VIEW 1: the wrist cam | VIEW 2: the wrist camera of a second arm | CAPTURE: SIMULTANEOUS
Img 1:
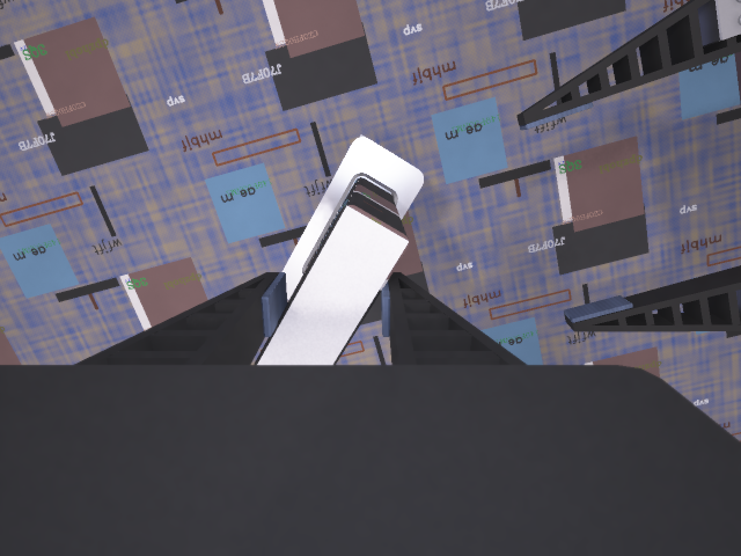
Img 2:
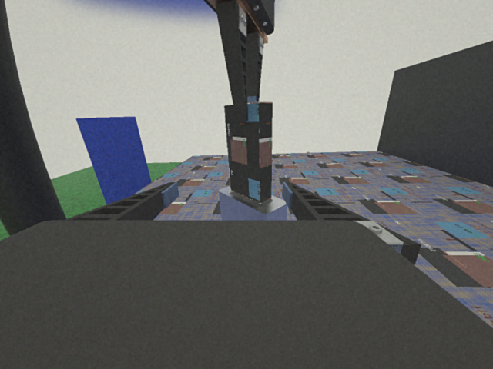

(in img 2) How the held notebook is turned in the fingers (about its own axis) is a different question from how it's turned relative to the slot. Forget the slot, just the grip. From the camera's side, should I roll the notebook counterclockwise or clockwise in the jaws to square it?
counterclockwise
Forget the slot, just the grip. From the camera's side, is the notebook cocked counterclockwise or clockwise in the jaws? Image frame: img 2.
clockwise
